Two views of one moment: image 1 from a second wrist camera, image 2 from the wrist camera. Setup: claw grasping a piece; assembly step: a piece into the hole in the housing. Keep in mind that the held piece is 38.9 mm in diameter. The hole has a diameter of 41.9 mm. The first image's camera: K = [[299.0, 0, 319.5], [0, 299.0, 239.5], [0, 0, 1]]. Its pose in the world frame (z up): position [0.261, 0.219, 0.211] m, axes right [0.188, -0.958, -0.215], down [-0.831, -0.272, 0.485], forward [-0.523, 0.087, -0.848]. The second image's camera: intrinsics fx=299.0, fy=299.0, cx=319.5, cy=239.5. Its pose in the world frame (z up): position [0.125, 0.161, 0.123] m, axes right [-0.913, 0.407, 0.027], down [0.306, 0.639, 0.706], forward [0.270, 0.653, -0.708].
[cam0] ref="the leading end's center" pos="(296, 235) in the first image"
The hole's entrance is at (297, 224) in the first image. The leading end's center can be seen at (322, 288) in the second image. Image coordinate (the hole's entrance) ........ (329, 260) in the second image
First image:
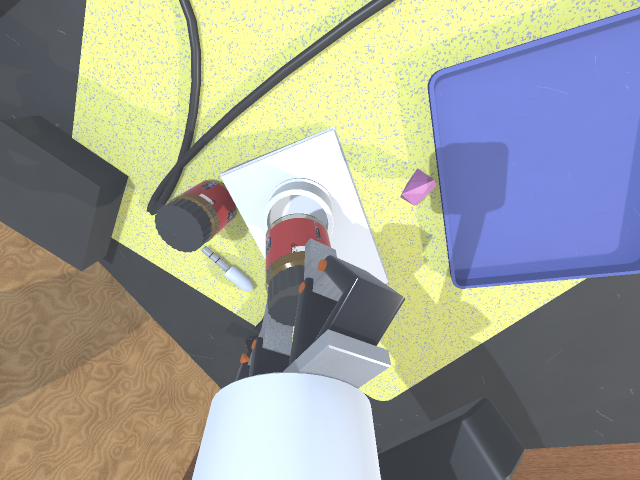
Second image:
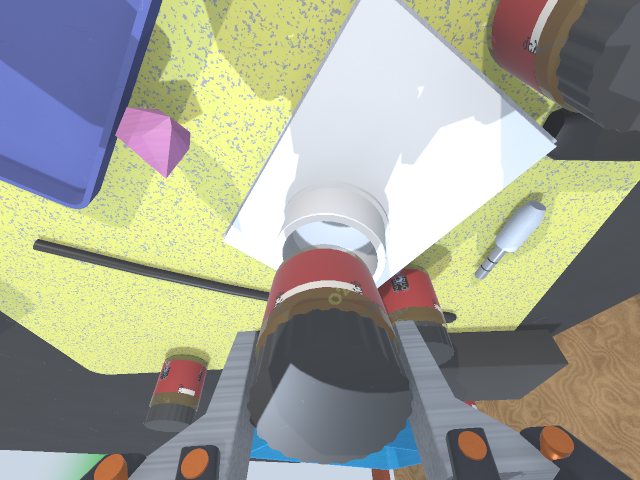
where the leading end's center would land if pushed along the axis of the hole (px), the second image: (328, 258)

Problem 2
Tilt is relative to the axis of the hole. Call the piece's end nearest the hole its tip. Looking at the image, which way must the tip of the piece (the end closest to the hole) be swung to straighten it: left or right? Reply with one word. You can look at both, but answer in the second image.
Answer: right

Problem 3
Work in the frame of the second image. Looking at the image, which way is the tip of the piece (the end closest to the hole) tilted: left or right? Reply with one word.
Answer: left
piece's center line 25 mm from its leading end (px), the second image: (325, 329)

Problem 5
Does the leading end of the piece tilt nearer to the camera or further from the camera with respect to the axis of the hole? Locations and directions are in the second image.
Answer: further

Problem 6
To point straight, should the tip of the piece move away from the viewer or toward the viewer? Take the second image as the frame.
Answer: toward
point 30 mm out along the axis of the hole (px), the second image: (319, 316)
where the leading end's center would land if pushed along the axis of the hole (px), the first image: (299, 225)

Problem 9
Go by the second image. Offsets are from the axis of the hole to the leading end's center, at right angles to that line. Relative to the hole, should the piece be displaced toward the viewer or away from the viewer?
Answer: Away from the viewer

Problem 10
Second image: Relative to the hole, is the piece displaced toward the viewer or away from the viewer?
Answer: Toward the viewer
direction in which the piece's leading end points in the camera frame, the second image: [-0.02, -0.35, 0.93]
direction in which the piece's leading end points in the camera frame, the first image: [-0.13, -0.68, 0.72]

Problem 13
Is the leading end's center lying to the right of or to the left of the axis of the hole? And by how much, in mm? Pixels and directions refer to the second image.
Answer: 0.5 mm left

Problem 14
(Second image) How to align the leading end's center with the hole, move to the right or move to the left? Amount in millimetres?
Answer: 0.5 mm right
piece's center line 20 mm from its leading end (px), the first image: (299, 258)
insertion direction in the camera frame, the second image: [0.14, -0.62, 0.77]
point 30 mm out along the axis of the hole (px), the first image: (292, 243)
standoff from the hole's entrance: 17.7 mm
